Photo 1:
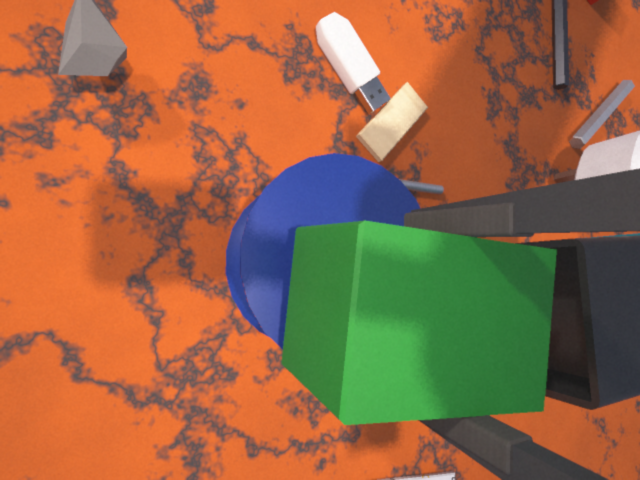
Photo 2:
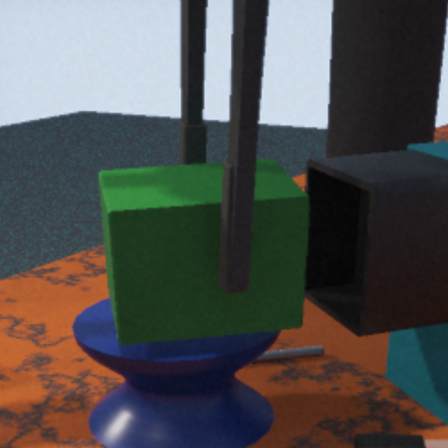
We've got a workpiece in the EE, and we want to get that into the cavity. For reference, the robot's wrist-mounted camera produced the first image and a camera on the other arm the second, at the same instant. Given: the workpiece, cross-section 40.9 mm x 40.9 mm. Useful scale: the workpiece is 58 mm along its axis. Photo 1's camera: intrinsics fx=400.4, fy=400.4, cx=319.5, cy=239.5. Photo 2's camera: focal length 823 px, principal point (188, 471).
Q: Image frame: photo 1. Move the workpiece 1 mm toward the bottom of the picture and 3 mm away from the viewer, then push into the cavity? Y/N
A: No. Tilt the workpiece's tail end 8° toward the bottom of the picture, pivoting on its leading end. Roll it 5° anticlockwise, as seen from its tail end. Then make that move, and push it straight in.
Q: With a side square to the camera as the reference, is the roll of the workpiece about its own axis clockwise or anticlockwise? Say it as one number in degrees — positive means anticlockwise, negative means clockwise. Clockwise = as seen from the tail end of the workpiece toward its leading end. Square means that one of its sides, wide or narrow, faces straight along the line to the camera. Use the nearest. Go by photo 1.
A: -7
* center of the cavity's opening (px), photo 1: (518, 316)
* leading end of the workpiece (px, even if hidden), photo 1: (490, 316)
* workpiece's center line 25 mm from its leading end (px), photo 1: (422, 312)
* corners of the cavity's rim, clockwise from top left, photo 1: (465, 253), (576, 246), (591, 402), (474, 368)
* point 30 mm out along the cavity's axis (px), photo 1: (444, 326)
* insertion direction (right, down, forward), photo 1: [0.92, -0.03, 0.40]
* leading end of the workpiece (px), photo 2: (289, 241)
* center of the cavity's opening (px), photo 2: (333, 246)
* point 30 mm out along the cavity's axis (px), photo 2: (246, 257)
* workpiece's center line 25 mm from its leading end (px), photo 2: (212, 248)
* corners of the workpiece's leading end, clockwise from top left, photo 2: (276, 162), (310, 198), (302, 324), (272, 277)
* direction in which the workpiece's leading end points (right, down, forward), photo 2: [0.99, -0.11, 0.11]
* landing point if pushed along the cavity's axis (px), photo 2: (331, 236)
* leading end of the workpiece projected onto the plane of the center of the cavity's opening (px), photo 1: (525, 311)
